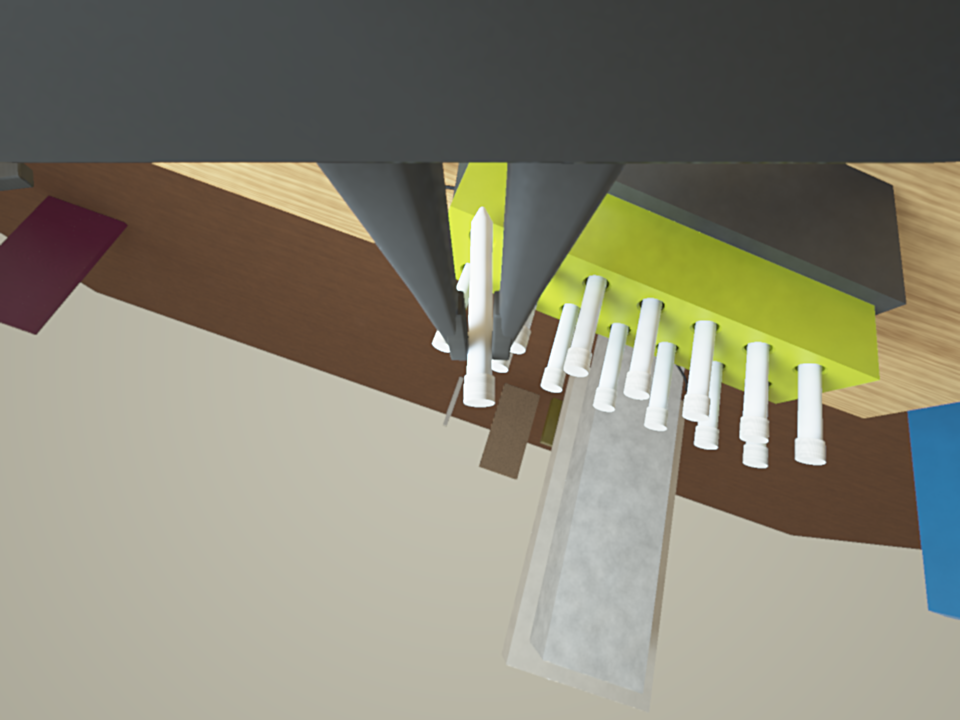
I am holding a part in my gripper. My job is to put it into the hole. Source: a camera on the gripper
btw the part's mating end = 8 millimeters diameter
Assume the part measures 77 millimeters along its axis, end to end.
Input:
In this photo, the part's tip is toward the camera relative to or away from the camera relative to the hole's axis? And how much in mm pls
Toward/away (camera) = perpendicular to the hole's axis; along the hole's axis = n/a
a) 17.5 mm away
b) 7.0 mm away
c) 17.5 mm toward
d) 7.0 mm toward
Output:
c
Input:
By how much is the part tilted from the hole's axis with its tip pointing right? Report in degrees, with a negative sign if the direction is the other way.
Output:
-17
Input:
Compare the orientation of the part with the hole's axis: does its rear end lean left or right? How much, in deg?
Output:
Right, 17 deg
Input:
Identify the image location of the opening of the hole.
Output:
(482, 239)
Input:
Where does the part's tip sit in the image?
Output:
(482, 209)
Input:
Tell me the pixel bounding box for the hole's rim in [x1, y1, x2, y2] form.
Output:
[470, 229, 494, 247]
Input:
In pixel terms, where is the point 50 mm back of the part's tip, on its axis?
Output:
(480, 325)
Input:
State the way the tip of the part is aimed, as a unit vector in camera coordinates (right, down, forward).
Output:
[0.02, -0.94, 0.34]
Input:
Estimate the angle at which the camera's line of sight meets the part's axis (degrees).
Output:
48 deg
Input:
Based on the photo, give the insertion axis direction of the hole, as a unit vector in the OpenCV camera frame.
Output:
[0.30, -0.88, 0.36]
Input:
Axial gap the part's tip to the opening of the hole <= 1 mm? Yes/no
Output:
Yes
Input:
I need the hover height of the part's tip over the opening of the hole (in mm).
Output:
0.4 mm
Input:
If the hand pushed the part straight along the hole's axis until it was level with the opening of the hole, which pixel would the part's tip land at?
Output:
(483, 208)
